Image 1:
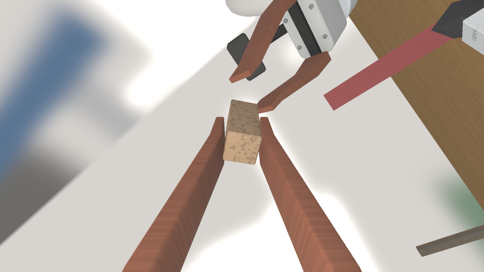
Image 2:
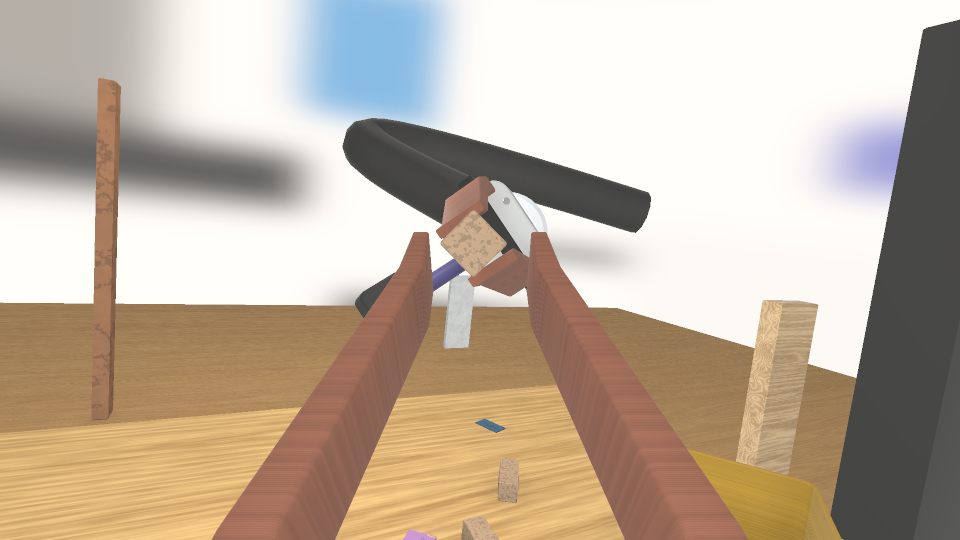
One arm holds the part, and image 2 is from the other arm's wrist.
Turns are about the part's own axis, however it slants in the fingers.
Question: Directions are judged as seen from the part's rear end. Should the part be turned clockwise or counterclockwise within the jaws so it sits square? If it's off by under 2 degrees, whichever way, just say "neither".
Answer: counterclockwise

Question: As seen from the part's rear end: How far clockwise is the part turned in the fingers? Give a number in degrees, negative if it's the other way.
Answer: 11
